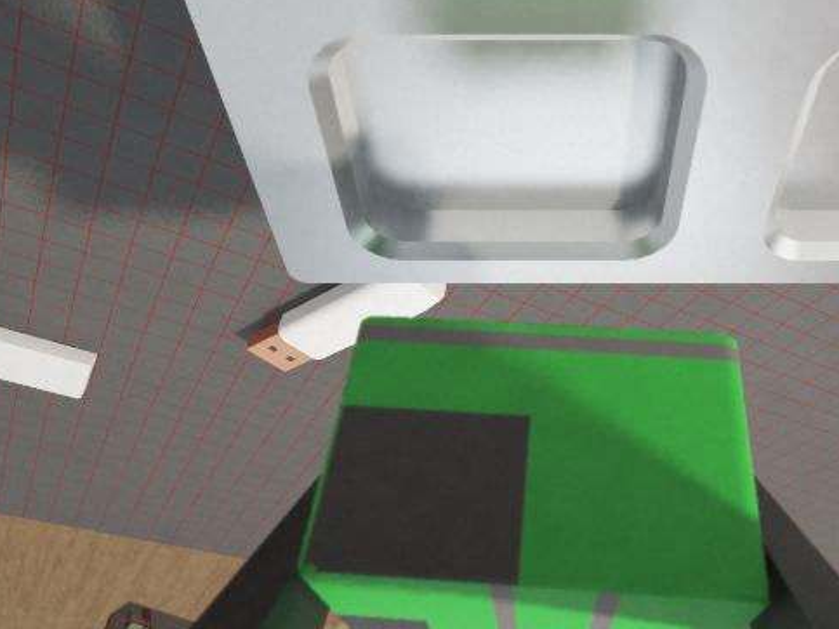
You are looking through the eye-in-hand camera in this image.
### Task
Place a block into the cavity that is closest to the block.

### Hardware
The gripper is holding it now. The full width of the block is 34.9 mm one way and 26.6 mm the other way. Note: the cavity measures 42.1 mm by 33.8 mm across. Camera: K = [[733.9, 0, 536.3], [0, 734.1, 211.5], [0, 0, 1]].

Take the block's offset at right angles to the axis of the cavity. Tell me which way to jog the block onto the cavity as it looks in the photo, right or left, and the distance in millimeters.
Left, 4.4 millimeters
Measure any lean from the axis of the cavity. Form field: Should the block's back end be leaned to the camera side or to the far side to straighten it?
The back end should be leaned 4° to the camera side.
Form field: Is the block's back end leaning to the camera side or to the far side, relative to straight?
The back end leans 4° to the far side.
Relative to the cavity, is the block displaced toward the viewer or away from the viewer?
Away from the viewer
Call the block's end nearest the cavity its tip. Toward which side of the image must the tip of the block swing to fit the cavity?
Left
